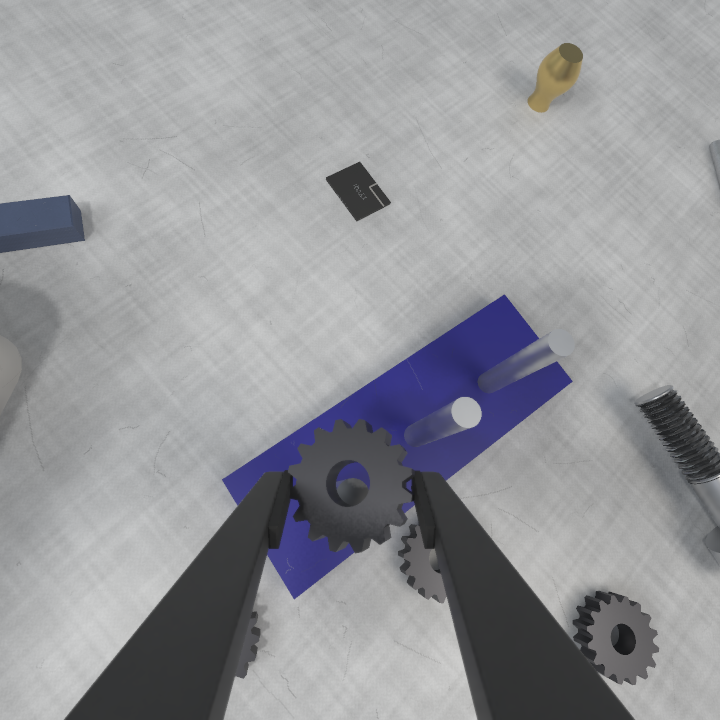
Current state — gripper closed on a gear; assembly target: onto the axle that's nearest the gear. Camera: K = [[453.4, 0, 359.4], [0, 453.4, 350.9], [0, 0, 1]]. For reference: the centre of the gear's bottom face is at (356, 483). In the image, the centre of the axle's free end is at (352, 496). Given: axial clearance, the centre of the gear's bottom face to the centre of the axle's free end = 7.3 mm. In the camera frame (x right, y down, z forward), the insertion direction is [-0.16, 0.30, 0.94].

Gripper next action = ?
Tilt the gear's rear end 21° right, pivoting on its leading end. Shift the gear 3.4 mm toward the bottom of the picture. Then slide it straight on.
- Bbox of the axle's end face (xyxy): [335, 478, 369, 514]
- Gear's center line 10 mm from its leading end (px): (348, 483)
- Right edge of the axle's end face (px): (369, 496)
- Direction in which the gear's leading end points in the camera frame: [0.21, 0.29, 0.93]
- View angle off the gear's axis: 12°
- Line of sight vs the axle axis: 8°
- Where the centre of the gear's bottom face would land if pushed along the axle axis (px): (352, 484)
